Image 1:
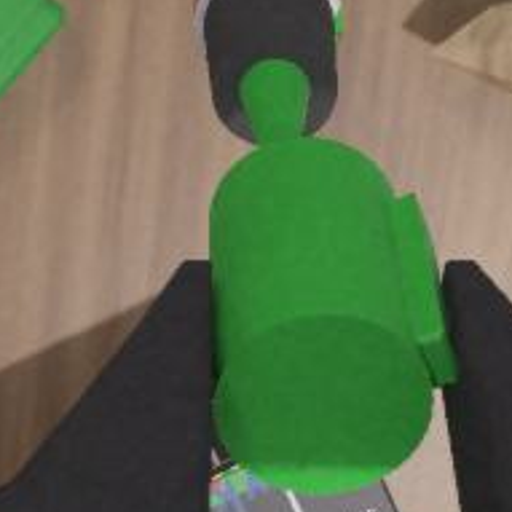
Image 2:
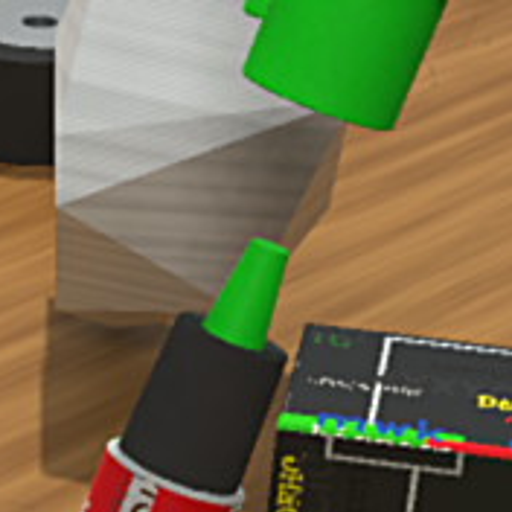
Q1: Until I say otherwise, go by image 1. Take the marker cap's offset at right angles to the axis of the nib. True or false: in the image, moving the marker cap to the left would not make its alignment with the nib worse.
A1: True
